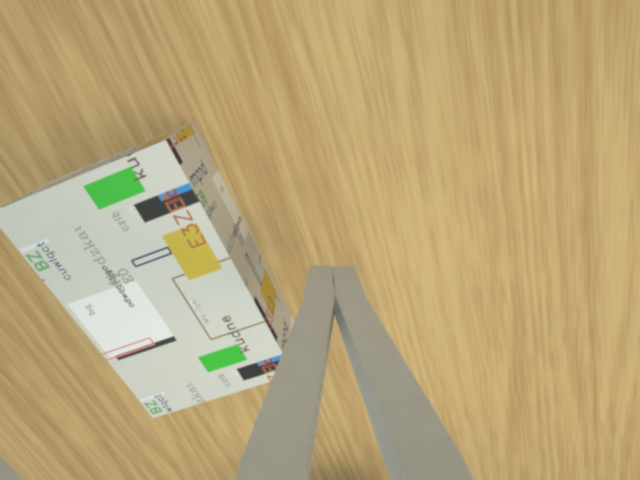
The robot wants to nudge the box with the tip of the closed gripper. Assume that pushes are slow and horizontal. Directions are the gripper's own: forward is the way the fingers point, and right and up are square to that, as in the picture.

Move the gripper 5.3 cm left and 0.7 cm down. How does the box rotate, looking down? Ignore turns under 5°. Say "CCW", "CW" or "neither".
neither

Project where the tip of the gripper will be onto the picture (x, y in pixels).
(206, 289)

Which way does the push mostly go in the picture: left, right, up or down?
left

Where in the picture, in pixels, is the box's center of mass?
(172, 279)

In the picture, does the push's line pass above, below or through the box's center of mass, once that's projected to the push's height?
Through it

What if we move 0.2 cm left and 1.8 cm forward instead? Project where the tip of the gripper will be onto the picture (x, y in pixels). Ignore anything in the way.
(324, 255)

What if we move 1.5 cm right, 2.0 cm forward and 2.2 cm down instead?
(359, 294)

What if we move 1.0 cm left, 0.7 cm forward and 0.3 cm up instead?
(308, 260)

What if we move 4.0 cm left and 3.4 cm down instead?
(241, 340)

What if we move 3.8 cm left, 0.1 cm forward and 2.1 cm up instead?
(238, 229)

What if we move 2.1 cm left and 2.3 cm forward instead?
(284, 250)
